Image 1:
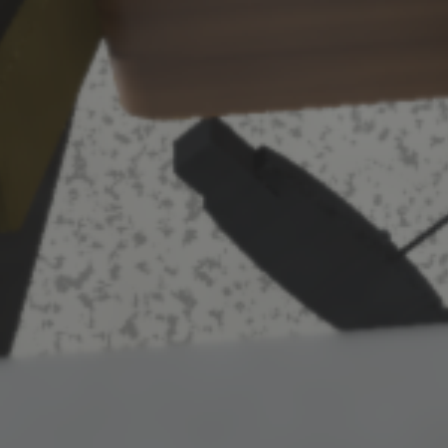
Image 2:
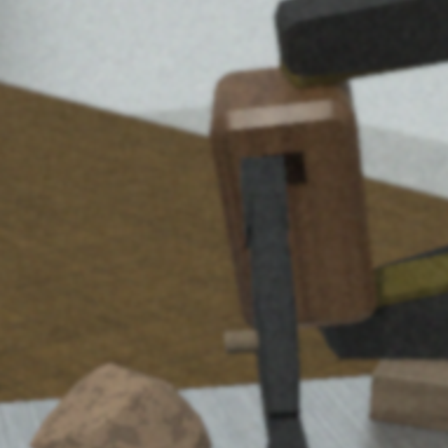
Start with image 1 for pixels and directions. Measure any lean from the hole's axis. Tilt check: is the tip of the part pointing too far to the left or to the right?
left
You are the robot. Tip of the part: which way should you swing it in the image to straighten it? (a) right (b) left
a
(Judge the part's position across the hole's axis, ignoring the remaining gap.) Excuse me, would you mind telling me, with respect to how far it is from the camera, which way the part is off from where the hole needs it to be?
Too far from the camera
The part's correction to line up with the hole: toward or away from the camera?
Toward
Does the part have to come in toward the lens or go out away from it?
in
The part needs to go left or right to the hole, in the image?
Right
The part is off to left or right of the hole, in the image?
Left
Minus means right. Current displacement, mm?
3.9 mm
